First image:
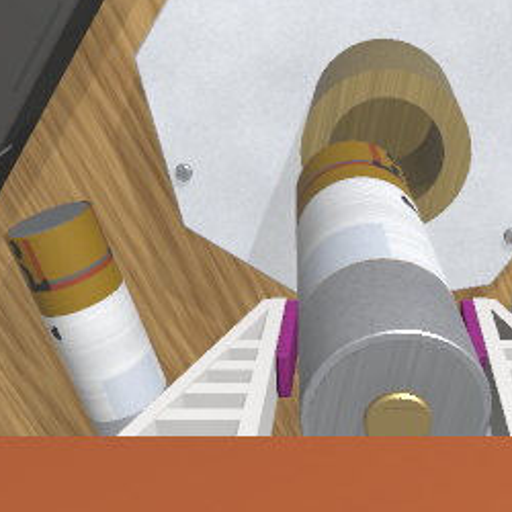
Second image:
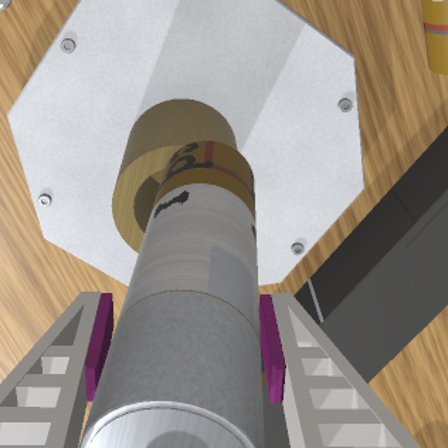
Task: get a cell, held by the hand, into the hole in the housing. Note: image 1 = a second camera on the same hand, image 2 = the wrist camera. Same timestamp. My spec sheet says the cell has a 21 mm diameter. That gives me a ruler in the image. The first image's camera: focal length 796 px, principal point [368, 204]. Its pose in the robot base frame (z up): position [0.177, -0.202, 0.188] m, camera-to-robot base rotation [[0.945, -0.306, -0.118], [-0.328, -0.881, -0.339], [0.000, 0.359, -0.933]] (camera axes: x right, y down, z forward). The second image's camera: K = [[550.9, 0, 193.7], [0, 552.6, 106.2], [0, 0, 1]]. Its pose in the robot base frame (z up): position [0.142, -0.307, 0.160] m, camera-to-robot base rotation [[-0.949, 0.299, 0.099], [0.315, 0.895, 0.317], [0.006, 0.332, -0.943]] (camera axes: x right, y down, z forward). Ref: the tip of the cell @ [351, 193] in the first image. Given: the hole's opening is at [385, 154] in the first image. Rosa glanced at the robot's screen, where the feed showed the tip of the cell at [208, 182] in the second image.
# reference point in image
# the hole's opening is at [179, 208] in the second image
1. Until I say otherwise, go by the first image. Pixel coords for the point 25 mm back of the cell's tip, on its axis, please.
[362, 247]

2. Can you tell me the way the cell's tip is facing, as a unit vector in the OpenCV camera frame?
[-0.09, -0.36, 0.93]

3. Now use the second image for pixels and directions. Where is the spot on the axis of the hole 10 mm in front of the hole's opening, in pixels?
[178, 231]

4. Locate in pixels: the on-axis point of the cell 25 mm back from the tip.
[200, 243]

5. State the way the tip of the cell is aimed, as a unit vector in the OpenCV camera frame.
[0.09, -0.33, 0.94]

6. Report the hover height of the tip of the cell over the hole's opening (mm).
1.0

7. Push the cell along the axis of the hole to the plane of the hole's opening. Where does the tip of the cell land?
[208, 180]

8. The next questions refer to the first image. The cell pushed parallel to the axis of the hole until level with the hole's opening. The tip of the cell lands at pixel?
[351, 191]

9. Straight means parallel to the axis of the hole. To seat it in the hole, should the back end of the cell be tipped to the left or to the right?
left

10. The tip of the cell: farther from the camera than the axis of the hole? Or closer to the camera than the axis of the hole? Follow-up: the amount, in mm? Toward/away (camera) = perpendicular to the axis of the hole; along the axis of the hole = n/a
7.4 mm farther

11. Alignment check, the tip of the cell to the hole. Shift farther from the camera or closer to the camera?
Closer

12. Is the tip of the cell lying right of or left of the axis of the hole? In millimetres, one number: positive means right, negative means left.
-6.6

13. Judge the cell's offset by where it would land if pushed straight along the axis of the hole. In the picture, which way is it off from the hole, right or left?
left

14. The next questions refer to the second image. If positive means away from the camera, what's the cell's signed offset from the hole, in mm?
-7.3 mm

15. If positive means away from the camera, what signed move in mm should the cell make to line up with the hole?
+7.3 mm

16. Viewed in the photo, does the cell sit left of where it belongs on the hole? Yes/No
No
